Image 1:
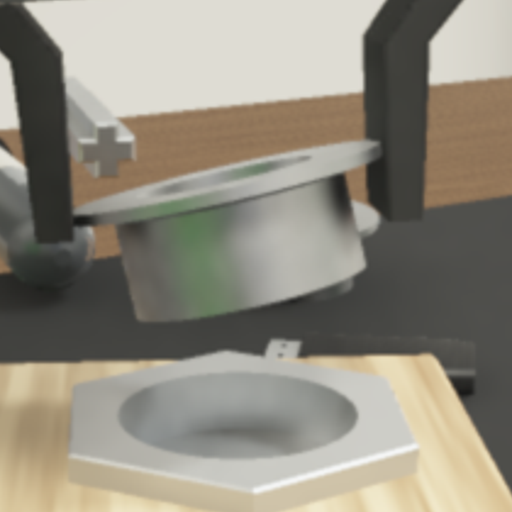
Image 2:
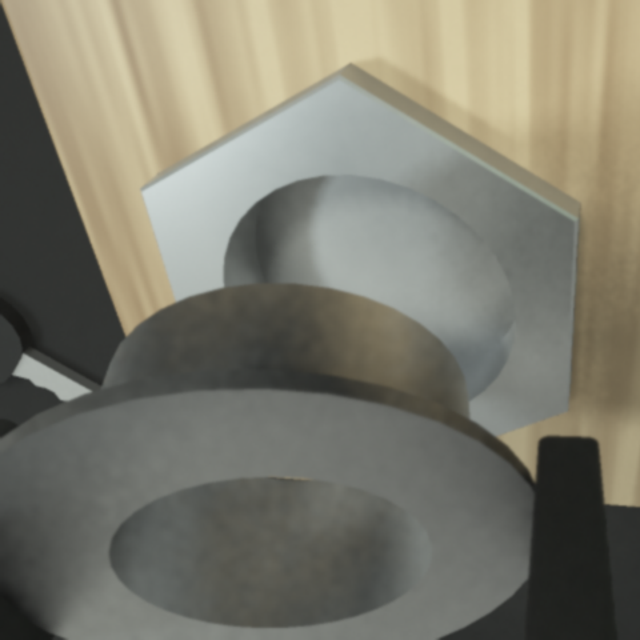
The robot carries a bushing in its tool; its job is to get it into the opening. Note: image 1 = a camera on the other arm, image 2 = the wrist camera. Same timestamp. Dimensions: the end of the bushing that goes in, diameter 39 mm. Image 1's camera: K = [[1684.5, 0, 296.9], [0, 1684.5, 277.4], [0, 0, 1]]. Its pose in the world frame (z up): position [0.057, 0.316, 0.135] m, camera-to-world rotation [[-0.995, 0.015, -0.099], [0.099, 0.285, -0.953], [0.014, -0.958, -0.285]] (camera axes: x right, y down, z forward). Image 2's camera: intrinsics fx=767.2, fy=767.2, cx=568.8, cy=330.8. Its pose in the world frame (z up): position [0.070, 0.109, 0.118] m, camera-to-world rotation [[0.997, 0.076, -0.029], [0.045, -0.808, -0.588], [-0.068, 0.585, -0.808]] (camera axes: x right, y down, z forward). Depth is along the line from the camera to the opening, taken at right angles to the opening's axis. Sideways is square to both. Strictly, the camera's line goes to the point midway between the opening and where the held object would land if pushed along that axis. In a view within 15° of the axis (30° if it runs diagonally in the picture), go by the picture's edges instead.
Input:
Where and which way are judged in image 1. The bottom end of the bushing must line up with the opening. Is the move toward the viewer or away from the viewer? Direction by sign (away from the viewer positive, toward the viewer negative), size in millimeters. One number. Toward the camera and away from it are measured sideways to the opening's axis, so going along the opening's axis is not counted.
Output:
1.3
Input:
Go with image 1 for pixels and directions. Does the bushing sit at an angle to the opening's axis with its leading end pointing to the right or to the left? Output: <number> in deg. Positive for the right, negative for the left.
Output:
13
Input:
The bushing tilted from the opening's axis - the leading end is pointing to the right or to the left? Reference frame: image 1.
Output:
Right
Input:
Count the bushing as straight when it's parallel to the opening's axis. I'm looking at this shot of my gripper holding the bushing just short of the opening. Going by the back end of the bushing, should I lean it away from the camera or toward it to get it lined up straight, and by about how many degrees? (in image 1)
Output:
Toward the camera, 9°
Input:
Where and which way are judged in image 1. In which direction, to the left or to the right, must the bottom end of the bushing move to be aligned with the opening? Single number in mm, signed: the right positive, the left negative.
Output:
-2.1
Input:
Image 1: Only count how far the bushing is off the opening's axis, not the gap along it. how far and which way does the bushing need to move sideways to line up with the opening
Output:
2.1 mm left
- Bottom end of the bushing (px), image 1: [251, 289]
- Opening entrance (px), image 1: [238, 412]
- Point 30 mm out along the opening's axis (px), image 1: [238, 243]
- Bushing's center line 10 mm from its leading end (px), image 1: [237, 231]
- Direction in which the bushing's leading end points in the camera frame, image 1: [0.22, 0.97, 0.14]
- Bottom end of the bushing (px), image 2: [298, 408]
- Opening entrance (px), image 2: [370, 310]
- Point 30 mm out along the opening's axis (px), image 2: [293, 466]
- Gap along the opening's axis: 22.3 mm
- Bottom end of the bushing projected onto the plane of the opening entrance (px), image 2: [355, 301]
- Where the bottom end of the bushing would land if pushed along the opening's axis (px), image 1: [250, 415]
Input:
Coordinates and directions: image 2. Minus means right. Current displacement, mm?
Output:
2.4 mm
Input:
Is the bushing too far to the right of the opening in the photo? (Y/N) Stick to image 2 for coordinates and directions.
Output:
N
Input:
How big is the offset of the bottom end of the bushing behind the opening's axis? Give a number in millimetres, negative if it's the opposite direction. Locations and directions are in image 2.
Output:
-0.3
